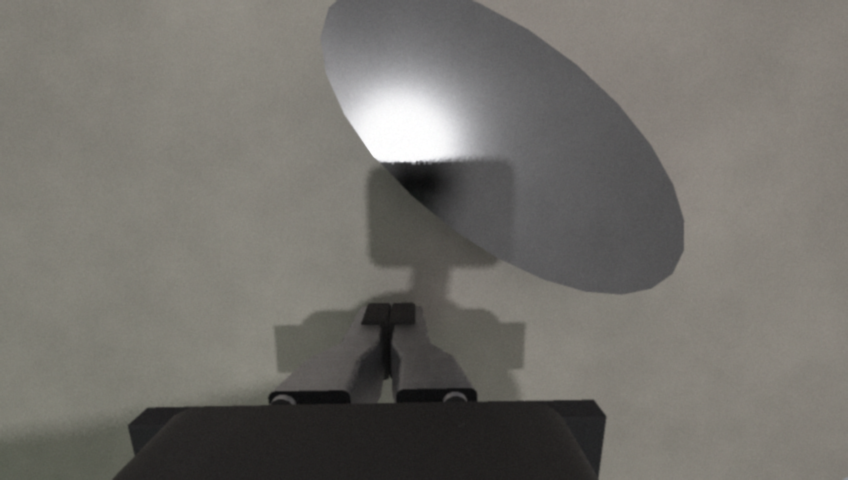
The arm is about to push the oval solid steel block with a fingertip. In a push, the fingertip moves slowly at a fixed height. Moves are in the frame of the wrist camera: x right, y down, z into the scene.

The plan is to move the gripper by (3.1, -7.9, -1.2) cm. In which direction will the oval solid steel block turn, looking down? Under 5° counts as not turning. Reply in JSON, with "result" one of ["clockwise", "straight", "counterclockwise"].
{"result": "clockwise"}
